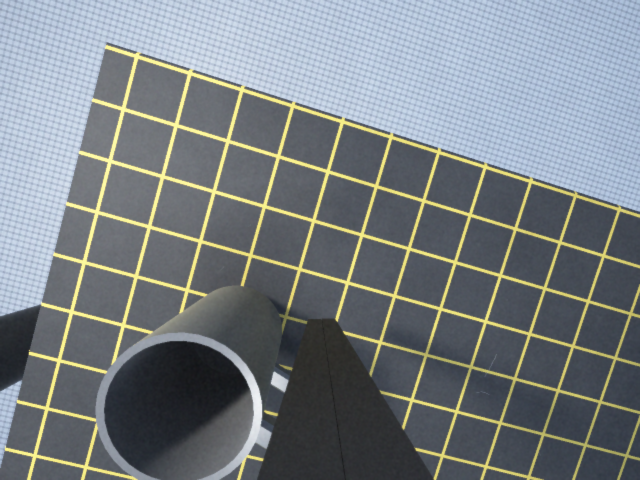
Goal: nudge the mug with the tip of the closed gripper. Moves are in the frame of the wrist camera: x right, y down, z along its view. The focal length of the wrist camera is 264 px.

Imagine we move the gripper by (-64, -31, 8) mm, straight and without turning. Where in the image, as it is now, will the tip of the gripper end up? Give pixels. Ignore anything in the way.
(209, 265)

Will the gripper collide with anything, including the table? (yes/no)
no

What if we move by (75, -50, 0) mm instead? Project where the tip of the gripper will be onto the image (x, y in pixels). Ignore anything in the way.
(458, 230)

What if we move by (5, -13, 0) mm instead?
(330, 298)

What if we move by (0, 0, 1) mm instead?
(321, 322)
